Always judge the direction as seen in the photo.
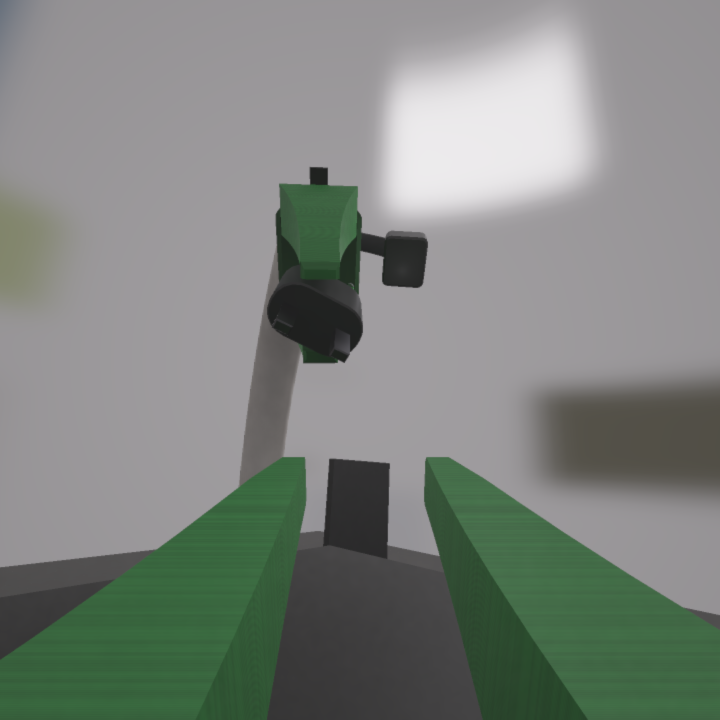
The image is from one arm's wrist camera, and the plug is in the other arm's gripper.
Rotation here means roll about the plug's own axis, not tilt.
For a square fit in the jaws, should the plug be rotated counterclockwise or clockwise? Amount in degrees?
counterclockwise, 27°
